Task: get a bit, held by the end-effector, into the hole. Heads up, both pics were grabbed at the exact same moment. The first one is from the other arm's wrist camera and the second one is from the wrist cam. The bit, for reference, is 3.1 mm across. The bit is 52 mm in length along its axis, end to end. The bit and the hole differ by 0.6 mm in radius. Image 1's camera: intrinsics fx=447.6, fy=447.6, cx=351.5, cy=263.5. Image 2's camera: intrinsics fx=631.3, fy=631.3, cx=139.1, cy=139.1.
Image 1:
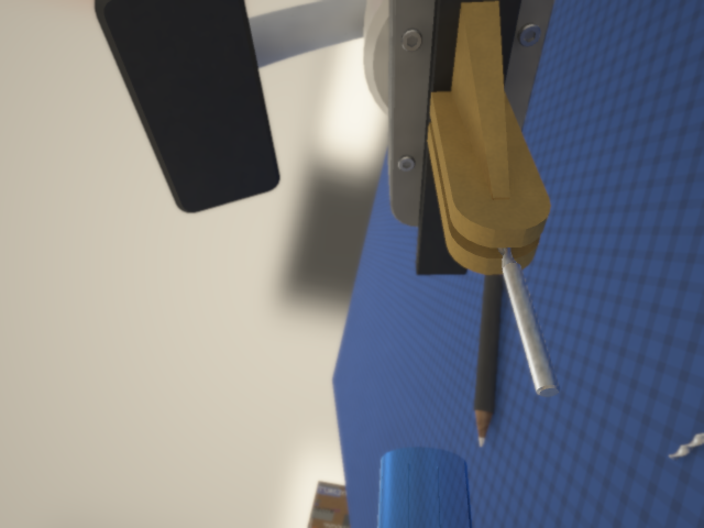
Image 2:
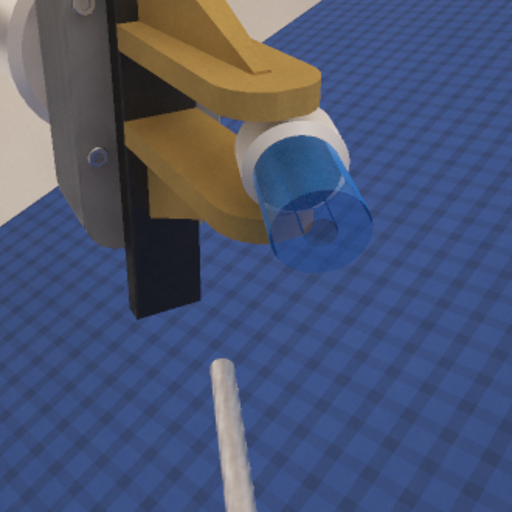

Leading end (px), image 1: (548, 392)
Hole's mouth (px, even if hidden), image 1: (423, 464)
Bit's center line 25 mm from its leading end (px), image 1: (509, 260)
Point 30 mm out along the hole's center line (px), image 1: (420, 307)
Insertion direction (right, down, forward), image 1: [-0.09, 0.72, -0.69]
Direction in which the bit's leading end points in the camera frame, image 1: [-0.02, 0.73, -0.69]
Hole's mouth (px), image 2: (320, 233)
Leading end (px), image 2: (221, 365)
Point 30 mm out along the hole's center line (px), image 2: (409, 452)
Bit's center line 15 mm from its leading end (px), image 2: (235, 470)
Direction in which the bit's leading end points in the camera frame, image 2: [0.02, -0.42, 0.91]
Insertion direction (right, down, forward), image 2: [0.01, -0.48, 0.88]
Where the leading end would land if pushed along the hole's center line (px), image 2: (216, 329)
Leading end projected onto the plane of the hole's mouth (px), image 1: (559, 438)
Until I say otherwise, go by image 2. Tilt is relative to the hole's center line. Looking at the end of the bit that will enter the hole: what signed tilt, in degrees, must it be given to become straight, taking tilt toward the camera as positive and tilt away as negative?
4°
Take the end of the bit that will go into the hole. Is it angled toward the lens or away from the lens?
Away from the lens
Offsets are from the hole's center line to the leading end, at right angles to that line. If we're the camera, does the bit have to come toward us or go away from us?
toward us
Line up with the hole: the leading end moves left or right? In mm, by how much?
Right, 16 mm
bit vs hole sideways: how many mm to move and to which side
16 mm, right
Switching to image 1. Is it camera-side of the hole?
Yes.
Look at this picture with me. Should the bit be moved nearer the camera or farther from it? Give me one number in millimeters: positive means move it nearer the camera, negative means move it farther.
-9 mm
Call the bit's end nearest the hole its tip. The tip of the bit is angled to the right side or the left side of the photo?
It is angled to the right side.
